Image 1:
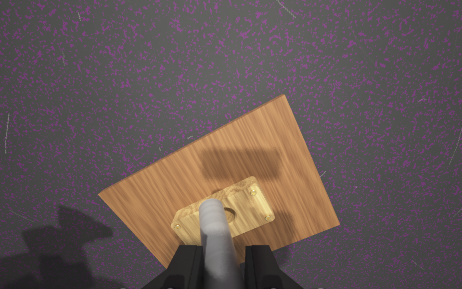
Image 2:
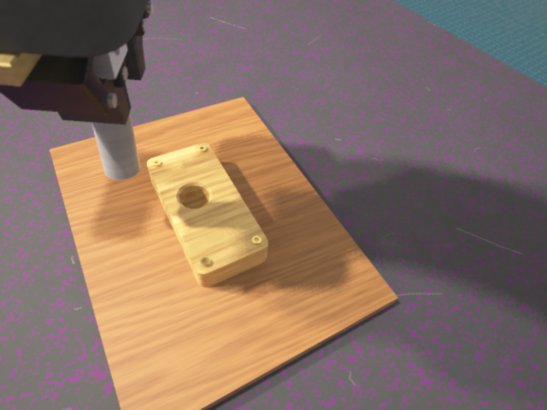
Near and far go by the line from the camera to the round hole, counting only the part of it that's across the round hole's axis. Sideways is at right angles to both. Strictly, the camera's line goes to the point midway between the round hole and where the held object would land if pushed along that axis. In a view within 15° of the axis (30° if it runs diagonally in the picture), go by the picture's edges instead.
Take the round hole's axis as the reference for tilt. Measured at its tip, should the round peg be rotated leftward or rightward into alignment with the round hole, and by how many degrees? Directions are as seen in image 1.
Rightward, 12°

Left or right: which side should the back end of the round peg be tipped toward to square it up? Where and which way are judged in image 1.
Left

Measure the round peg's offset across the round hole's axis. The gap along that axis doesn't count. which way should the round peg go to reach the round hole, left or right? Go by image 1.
right

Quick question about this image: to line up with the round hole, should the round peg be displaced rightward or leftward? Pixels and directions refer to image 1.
It should be displaced rightward.

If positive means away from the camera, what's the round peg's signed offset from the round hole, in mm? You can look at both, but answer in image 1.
-29.2 mm
